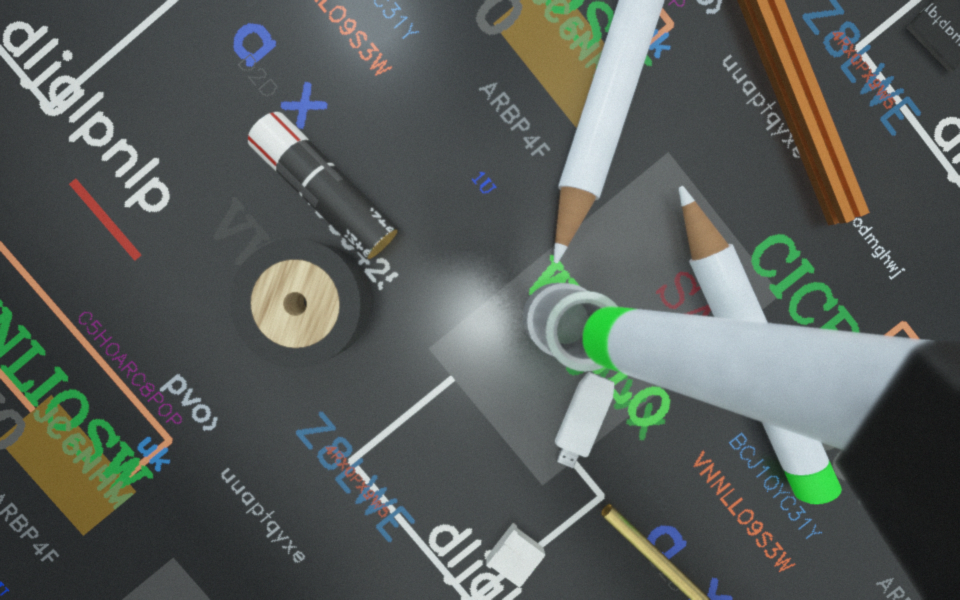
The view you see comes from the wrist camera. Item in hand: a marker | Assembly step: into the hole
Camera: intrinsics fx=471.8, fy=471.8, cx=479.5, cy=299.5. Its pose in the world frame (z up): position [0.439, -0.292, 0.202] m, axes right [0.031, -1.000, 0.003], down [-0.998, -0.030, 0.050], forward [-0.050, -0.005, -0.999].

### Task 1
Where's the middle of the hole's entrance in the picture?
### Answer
[586, 331]
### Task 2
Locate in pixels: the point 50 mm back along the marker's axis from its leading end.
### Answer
[755, 369]
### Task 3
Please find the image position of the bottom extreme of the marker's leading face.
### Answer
[608, 362]
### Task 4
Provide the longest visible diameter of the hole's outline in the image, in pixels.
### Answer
57 px
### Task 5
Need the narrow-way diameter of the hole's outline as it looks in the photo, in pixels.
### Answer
56 px
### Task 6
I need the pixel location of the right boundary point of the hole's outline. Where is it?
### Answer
[614, 331]
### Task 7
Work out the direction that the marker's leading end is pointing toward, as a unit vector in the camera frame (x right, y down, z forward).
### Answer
[-0.27, -0.04, 0.96]
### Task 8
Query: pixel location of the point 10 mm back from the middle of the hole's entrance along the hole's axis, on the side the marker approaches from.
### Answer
[594, 335]
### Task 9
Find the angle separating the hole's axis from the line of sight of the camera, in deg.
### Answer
14 degrees
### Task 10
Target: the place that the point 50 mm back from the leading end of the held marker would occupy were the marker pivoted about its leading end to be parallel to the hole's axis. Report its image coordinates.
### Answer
[685, 372]
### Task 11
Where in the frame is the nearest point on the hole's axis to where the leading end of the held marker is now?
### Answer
[596, 337]
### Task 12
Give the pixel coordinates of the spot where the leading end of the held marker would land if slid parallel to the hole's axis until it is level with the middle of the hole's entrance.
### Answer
[596, 330]
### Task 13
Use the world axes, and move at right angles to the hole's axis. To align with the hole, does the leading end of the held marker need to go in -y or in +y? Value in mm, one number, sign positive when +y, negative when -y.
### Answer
3.2
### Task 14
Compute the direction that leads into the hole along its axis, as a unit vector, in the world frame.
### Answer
[0.00, 0.00, -1.00]
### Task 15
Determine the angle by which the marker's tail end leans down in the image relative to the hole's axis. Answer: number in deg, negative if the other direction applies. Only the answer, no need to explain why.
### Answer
0
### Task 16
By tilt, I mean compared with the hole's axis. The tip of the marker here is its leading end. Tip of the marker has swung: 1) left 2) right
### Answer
1
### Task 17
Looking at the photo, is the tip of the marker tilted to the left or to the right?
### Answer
To the left.
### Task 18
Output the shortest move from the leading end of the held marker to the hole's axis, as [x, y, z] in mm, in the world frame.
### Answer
[-0.3, 3.2, 0.0]
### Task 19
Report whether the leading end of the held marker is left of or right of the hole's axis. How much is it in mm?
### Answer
Right, 3.2 mm
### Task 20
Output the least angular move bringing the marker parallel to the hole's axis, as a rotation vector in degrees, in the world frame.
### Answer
[-15, -1, 0]
